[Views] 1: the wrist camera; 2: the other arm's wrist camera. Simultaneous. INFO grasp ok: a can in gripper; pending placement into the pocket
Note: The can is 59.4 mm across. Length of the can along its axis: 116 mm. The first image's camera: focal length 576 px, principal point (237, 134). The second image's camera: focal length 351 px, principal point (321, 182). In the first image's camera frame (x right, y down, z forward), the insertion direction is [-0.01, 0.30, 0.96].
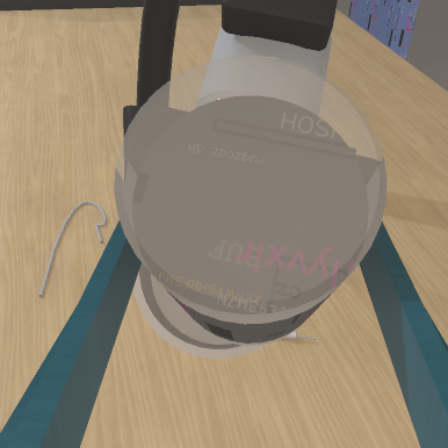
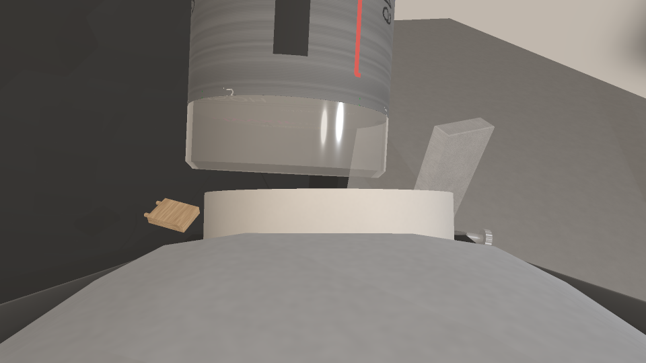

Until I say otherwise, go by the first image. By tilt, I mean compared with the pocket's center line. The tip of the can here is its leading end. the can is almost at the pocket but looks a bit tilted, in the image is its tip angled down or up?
its tip is angled down.
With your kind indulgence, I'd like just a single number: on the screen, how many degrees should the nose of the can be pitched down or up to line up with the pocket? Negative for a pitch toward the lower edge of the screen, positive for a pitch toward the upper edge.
+6°
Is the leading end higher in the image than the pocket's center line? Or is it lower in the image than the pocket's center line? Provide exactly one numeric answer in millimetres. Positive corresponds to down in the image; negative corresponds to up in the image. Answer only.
+1.6
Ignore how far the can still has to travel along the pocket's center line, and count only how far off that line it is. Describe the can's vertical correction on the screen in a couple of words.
Move it up
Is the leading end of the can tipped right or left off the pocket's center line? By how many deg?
Right, 2°
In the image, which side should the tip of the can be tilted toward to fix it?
Left
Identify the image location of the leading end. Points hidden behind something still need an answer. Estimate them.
(249, 267)
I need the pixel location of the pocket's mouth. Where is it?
(219, 264)
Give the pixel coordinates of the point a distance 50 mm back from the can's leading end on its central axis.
(249, 238)
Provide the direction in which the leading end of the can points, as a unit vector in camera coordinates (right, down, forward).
[0.02, 0.39, 0.92]
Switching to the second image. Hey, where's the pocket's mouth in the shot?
(328, 194)
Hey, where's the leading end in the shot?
(287, 173)
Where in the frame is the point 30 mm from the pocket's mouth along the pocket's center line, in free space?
(328, 99)
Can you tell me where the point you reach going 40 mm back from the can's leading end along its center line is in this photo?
(294, 42)
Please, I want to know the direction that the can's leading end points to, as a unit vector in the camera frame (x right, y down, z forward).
[-0.05, 1.00, 0.03]
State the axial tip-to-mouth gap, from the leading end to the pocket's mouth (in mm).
6.5 mm
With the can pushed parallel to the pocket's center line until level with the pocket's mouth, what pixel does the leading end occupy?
(287, 194)
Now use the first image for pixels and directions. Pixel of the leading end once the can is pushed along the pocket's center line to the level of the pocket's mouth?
(249, 268)
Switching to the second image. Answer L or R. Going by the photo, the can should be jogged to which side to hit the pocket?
R
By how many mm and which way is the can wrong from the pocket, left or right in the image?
12.5 mm left
